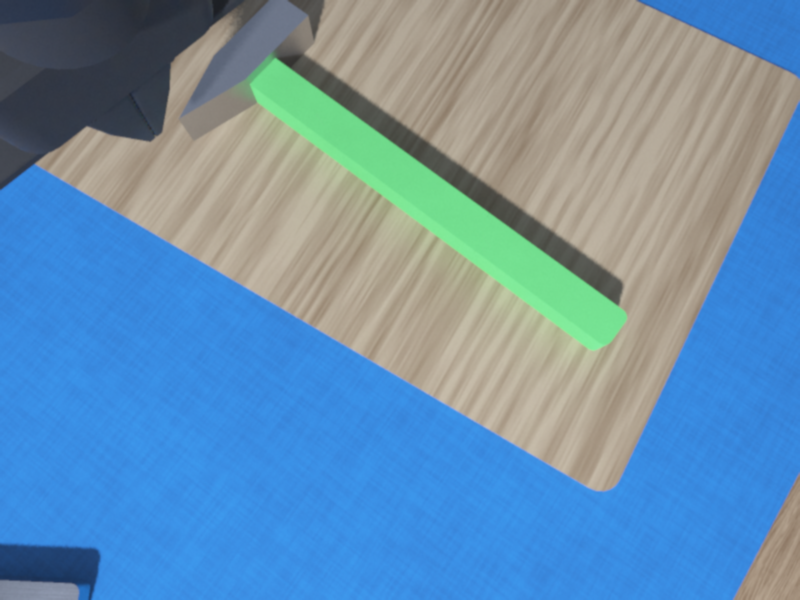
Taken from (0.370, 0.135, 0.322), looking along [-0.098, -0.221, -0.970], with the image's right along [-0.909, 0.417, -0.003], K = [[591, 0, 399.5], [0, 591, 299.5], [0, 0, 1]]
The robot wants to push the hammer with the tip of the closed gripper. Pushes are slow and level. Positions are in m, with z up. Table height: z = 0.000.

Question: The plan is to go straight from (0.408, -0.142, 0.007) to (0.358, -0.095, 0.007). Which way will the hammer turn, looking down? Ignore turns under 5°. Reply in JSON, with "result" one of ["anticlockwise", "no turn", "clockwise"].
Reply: {"result": "no turn"}
